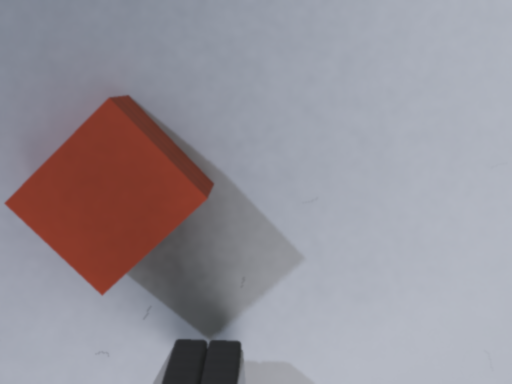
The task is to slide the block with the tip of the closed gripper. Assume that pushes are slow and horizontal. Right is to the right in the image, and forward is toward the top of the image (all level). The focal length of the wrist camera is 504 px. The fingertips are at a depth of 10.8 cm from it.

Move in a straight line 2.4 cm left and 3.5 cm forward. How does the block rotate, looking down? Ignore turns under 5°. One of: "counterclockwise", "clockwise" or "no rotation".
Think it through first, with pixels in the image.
The push goes from [208, 357] to [85, 199].
In the image, it goes mostly up.
The center of mass is at [115, 192].
The push's line passes left of the center of mass.
Pushing up, left of the center of mass, turns it clockwise.
Answer: clockwise

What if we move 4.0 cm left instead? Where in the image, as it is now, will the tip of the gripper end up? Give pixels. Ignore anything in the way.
[23, 356]

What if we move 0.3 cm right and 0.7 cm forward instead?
[220, 329]
